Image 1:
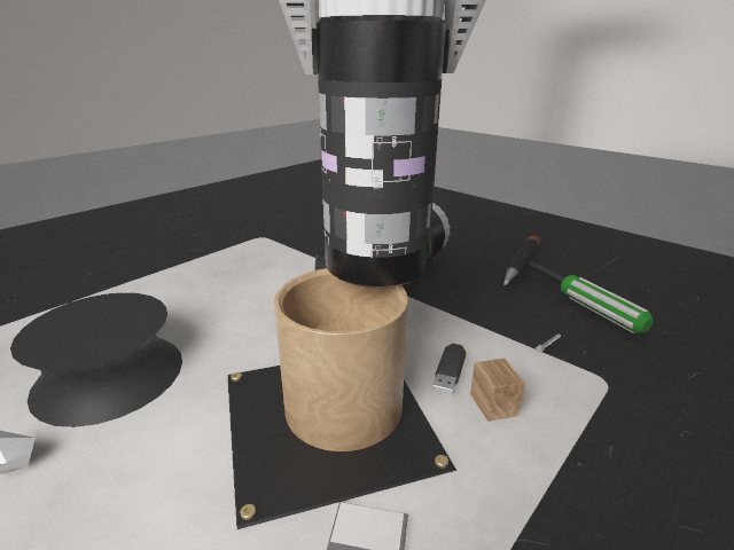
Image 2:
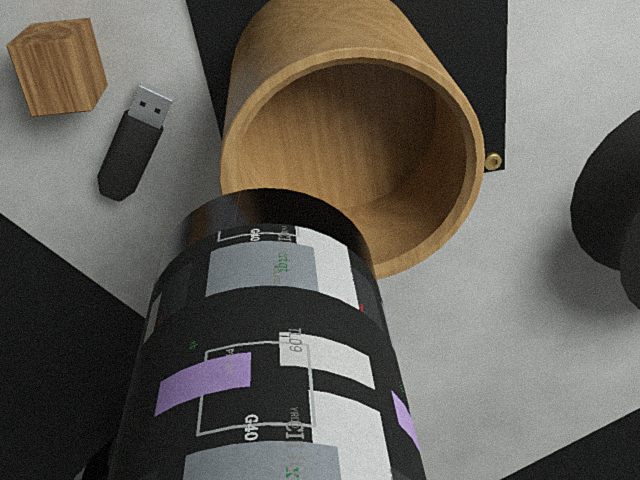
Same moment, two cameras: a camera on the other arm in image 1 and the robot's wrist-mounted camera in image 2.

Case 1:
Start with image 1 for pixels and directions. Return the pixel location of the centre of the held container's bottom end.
(376, 265)
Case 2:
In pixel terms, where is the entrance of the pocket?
(341, 296)
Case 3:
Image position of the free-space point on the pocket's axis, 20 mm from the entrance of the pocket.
(340, 260)
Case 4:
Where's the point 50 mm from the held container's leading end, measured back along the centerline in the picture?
(378, 177)
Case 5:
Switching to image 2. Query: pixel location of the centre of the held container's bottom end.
(267, 276)
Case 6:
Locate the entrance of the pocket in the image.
(353, 180)
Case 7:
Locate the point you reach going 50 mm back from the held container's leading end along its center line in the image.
(268, 426)
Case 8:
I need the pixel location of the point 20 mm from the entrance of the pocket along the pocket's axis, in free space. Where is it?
(363, 222)
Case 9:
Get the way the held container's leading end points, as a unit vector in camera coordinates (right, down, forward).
[-0.07, -0.54, 0.84]
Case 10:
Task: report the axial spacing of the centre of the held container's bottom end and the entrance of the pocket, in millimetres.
2.8 mm
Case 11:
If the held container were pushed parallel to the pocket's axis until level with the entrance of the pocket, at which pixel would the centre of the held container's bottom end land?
(267, 270)
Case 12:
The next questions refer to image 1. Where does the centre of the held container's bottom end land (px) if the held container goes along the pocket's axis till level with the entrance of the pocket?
(376, 269)
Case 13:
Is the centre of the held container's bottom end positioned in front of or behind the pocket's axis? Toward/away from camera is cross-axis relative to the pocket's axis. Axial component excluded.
behind
